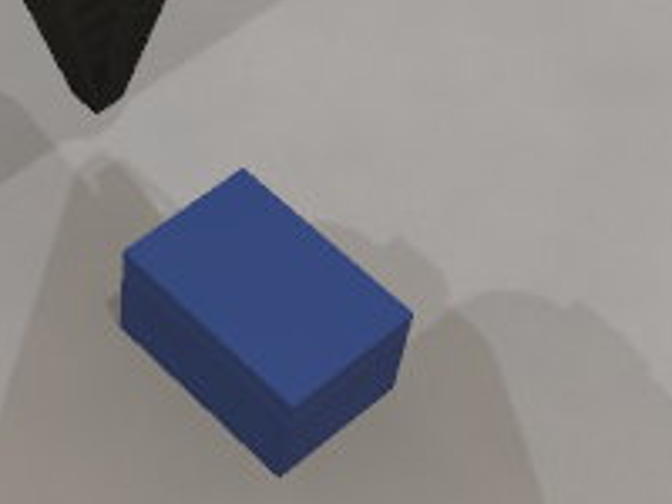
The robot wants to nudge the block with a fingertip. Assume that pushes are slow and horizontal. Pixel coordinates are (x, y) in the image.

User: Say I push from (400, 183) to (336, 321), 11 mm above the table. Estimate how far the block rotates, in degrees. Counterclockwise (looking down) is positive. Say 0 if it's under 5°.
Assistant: -20
